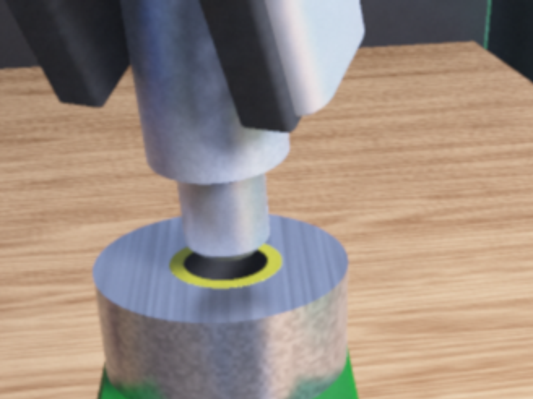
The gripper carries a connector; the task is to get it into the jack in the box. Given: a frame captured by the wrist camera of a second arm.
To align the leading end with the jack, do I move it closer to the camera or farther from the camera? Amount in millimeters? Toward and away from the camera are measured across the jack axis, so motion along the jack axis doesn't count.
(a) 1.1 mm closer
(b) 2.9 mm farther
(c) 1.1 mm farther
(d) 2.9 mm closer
b

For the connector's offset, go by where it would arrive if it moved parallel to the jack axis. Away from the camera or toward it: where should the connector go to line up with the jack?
Away from it

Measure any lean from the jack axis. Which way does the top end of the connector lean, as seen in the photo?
Left

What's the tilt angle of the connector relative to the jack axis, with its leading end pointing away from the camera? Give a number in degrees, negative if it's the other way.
5

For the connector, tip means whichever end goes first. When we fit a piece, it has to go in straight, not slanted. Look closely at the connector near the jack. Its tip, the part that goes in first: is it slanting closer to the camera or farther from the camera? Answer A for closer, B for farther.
B
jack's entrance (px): (225, 261)
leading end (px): (228, 245)
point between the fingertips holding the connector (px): (203, 62)
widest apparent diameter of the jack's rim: 85 px
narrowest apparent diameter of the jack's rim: 37 px
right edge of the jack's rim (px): (268, 259)
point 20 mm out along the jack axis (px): (217, 124)
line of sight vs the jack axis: 65 degrees
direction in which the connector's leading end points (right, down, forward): [0.06, 0.78, 0.62]
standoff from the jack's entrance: 3.8 mm
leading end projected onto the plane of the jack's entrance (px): (229, 270)
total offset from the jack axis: 2.9 mm
